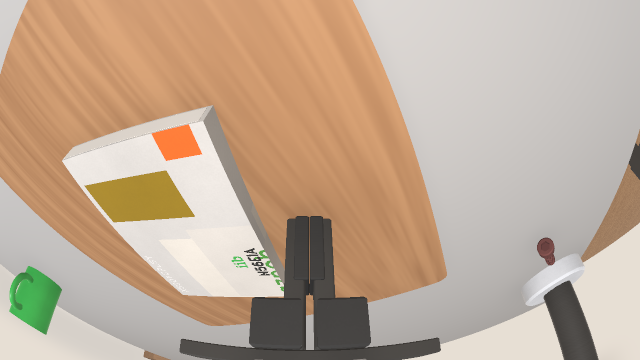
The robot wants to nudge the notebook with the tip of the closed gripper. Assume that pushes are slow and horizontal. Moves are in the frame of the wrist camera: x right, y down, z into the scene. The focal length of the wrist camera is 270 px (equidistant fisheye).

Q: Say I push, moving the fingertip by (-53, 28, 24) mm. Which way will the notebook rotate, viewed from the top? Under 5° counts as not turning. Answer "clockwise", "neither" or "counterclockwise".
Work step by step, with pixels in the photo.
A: The push goes from (309, 229) to (224, 265).
In the photo, it goes mostly left.
The center of mass is at (188, 236).
The push's line passes below the center of mass.
Pushing left, below the center of mass, turns it clockwise.
Answer: clockwise
